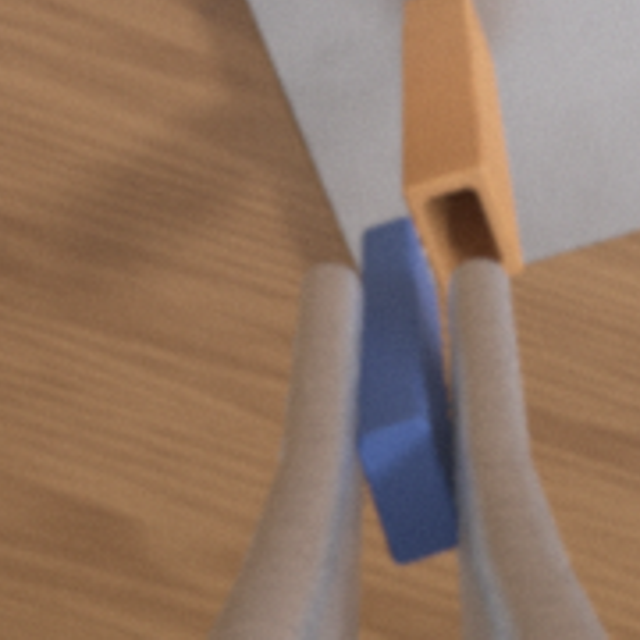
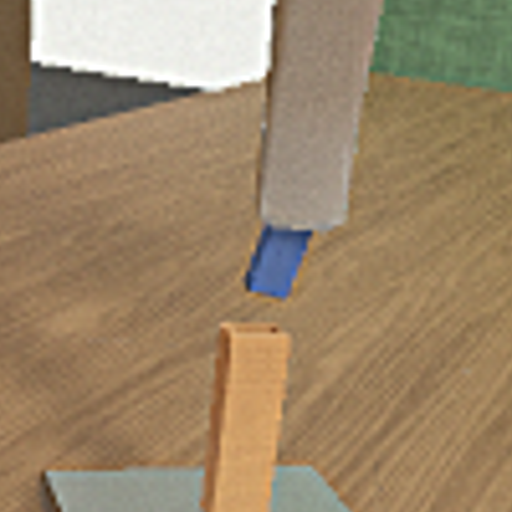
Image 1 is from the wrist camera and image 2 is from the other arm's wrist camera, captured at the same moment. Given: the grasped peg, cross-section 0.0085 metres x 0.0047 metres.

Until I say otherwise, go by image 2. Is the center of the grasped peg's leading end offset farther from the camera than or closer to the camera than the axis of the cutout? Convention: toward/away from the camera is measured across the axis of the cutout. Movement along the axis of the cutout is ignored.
Farther

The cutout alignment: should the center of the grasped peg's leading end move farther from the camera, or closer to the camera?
Closer

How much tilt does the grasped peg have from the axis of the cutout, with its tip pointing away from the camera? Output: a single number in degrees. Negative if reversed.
1

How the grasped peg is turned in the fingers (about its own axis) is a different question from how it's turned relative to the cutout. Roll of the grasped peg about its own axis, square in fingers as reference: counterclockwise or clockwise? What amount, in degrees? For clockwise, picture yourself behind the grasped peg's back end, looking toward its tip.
16° counterclockwise

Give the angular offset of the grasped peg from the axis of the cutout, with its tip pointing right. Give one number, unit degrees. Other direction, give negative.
-14

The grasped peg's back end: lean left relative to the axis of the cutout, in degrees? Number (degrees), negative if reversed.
-14

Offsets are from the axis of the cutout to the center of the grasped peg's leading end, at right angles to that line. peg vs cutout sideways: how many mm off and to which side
0.9 mm, right

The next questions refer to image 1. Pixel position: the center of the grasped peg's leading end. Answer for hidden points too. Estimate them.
(399, 267)

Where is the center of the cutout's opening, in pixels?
(463, 233)

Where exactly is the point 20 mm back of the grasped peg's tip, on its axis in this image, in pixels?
(405, 390)

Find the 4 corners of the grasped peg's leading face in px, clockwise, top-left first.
(359, 229), (410, 212), (439, 304), (388, 321)

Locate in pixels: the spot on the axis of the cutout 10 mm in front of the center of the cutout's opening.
(468, 307)

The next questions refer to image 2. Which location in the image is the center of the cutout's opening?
(255, 329)

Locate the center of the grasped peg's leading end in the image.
(264, 290)

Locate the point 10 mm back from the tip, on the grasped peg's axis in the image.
(282, 244)

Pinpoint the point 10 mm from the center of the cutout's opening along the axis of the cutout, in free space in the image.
(261, 279)

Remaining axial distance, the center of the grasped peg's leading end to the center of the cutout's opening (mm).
6.1 mm

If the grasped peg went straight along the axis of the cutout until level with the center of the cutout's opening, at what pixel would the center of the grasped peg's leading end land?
(260, 320)

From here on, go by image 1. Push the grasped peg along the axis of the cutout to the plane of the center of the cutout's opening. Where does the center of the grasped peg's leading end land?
(399, 223)

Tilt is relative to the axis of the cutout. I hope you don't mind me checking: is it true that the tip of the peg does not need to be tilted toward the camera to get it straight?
No
